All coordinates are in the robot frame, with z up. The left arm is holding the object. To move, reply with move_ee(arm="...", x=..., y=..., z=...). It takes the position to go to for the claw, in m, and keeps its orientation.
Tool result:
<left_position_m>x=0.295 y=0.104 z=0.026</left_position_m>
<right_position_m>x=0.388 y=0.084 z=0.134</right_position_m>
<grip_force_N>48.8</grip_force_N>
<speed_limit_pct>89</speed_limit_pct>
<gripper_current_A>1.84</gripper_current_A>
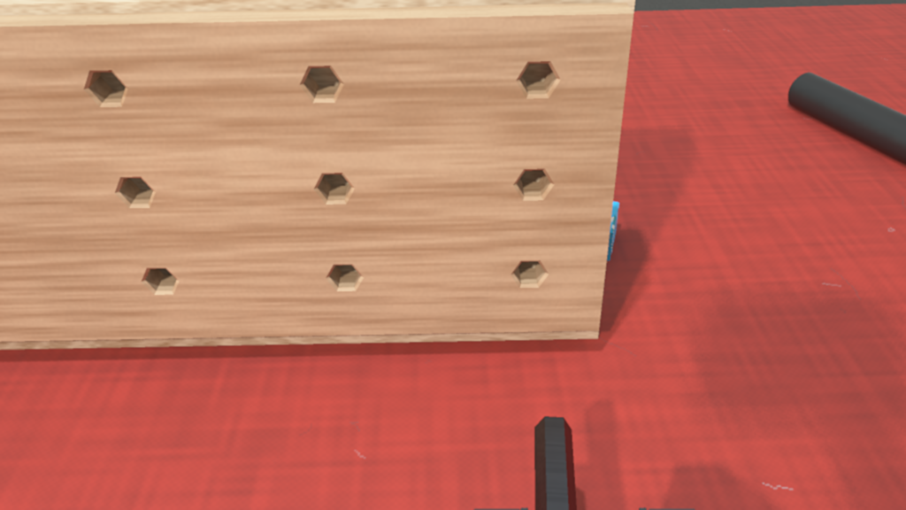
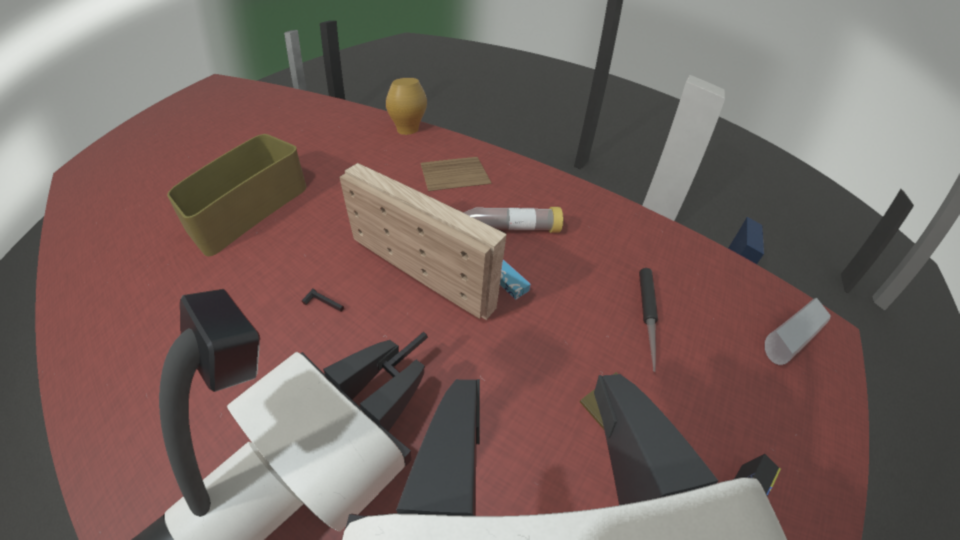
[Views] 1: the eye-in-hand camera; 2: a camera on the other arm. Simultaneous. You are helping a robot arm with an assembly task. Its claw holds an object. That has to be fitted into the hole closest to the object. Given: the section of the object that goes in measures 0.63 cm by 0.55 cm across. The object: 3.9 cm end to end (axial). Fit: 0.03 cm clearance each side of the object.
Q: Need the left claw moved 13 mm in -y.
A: move_ee(arm="left", x=0.295, y=0.091, z=0.026)
